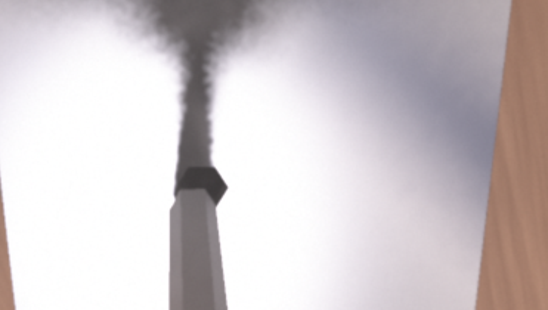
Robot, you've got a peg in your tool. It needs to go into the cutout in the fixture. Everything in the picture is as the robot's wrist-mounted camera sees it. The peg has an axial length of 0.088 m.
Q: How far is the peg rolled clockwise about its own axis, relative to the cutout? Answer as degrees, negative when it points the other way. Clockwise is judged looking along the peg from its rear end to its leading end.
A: 0
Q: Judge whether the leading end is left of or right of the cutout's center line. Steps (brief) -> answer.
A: Leading end at (192, 207), cutout at (202, 188)
Gap along the axis ≈ 1.9 mm
Pushed straight in, it lands at (192, 202)
Its miss has a component of 10.9 px left
Scale that way ≈ 5.2 px/mm
Offset = 10.9 / 5.2 = 2.1 mm
Answer: Left
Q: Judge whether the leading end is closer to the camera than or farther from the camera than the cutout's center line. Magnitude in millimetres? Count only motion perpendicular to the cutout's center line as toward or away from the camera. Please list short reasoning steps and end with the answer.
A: Leading end at (192, 207), cutout at (202, 188)
Gap along the axis ≈ 1.9 mm
Pushed straight in, it lands at (192, 202)
Its miss has a component of 13.7 px farther from the camera
Scale that way ≈ 4.63 px/mm
Offset = 13.7 / 4.63 = 3.0 mm
Answer: Farther, 3.0 mm
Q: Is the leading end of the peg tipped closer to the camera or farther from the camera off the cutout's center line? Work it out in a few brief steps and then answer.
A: If it were straight, the peg would be seen about 28° from end-on
It's seen about 25° from end-on
Its rear end leans 28 - 25 = 3° closer to the camera, so its leading end points farther from the camera
Answer: Farther
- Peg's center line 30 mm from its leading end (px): (197, 289)
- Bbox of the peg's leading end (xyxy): [173, 190, 212, 224]
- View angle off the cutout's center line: 27 degrees
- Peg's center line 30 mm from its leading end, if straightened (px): (198, 297)
